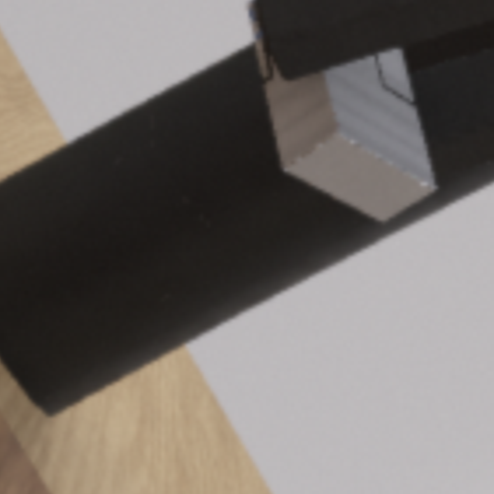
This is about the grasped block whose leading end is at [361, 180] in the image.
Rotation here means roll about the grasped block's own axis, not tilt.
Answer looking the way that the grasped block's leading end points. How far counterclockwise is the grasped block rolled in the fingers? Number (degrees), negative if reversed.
-25
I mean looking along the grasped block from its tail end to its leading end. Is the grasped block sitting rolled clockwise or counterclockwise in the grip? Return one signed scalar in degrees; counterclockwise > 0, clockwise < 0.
-25
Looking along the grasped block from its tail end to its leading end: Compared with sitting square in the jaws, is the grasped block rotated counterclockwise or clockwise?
Clockwise
